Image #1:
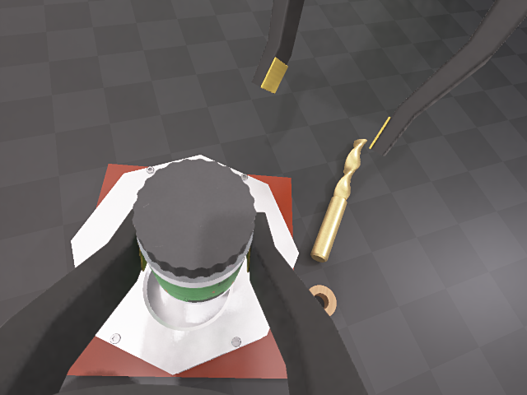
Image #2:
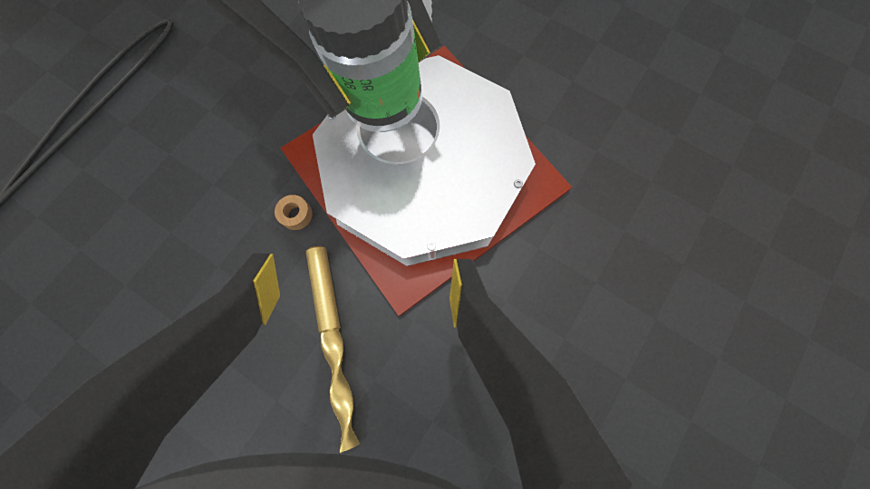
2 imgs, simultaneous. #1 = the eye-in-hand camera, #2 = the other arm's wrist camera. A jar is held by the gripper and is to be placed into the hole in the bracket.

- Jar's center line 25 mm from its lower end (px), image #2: (373, 66)
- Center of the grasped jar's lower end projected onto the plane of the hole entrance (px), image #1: (201, 278)
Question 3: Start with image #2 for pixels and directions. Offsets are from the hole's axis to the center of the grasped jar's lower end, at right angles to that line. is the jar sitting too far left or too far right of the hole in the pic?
too far left
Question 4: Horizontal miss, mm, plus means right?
-5.1 mm
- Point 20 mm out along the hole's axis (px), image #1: (186, 275)
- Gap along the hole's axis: 35.9 mm
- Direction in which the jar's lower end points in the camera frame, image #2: [0.05, 0.23, 0.97]
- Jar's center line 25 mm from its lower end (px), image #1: (197, 247)
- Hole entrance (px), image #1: (189, 283)
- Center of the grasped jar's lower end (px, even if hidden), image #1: (198, 262)
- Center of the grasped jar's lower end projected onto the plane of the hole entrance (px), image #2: (391, 135)
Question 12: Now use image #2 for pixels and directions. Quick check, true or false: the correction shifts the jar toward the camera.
False
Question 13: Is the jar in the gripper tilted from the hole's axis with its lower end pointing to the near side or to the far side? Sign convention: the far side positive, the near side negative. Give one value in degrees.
+0.5
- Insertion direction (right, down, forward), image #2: [0.00, 0.25, 0.97]
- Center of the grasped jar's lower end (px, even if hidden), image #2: (383, 99)
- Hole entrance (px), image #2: (398, 126)
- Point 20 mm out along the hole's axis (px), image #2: (394, 106)
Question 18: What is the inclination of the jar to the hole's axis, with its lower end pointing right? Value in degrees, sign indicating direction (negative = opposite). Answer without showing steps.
+2.8
